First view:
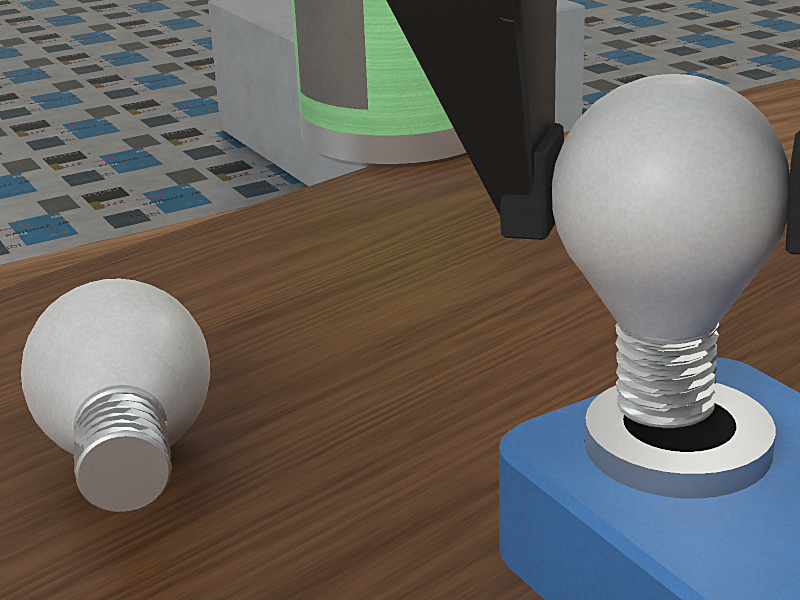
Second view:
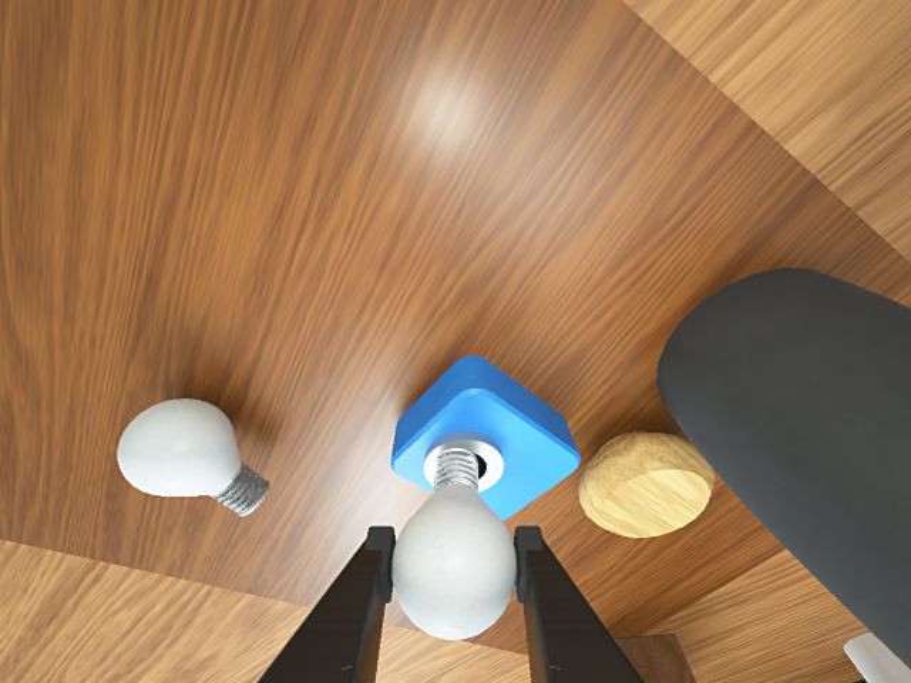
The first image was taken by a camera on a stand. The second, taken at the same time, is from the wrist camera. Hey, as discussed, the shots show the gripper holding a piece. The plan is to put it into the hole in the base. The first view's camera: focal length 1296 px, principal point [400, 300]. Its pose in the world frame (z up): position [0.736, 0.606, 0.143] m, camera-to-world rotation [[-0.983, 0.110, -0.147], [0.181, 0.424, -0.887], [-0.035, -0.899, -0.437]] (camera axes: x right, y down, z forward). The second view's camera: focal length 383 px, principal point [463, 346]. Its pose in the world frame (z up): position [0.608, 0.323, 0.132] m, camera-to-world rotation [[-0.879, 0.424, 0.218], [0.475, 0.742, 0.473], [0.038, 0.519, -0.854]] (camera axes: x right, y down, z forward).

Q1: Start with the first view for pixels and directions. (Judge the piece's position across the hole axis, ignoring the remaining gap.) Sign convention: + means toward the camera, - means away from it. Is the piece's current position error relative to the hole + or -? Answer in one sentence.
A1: The error is -.
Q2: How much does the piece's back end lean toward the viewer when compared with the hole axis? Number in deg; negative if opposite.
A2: 0
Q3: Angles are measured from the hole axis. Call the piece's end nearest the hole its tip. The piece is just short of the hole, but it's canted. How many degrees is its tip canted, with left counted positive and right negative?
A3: -2°
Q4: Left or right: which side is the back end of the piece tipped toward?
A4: Left
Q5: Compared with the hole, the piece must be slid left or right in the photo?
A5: Right
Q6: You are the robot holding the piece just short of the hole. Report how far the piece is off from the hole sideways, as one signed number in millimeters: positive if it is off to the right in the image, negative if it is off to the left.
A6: -2 mm
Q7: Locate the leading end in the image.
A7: [665, 405]
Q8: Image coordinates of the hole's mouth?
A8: [679, 421]
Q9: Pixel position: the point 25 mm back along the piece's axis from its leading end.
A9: [667, 271]
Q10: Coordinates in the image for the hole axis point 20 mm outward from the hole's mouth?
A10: [686, 315]
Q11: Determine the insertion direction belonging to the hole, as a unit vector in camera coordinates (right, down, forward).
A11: [0.04, 0.90, 0.44]
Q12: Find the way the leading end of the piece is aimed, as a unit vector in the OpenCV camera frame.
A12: [0.07, 0.90, 0.42]
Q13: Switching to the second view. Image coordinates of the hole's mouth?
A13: [463, 468]
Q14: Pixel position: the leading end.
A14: [456, 462]
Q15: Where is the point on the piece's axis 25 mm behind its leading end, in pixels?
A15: [455, 520]
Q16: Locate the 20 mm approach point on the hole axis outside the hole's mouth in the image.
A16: [466, 513]
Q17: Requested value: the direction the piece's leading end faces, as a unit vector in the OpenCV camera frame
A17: [0.00, -0.52, 0.85]
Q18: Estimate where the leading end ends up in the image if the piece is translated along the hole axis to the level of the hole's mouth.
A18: [456, 461]
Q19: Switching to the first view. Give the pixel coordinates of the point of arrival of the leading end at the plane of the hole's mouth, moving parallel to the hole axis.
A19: [665, 407]
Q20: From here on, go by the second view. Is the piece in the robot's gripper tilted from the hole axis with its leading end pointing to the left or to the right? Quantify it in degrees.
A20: 2° right
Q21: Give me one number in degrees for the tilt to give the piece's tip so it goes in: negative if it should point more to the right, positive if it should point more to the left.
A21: +2°
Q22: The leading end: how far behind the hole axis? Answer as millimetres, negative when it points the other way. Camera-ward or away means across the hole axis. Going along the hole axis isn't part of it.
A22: -4
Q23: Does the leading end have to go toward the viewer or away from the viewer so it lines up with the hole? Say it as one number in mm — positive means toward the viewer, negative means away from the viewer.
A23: -4
